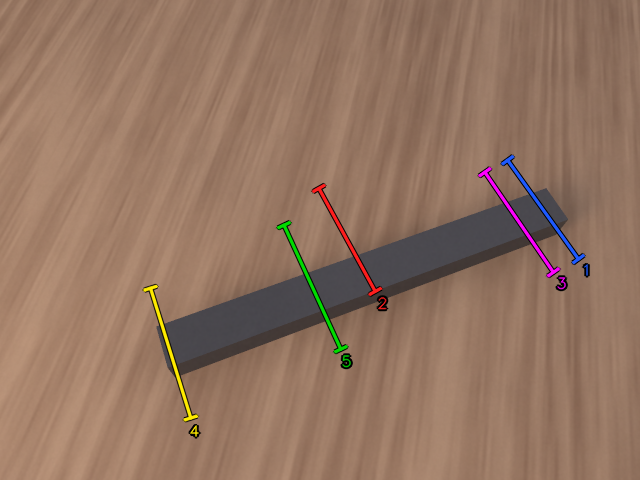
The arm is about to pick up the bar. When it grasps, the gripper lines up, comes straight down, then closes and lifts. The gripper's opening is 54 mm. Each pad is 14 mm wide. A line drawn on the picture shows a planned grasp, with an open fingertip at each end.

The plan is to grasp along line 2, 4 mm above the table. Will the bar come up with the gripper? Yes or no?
No
